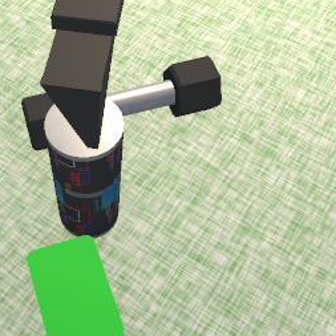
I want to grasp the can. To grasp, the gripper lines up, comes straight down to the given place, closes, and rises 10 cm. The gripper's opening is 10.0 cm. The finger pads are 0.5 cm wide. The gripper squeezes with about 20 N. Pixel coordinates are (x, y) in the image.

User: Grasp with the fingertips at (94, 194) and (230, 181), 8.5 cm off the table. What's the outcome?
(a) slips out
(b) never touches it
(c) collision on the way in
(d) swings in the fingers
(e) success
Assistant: c
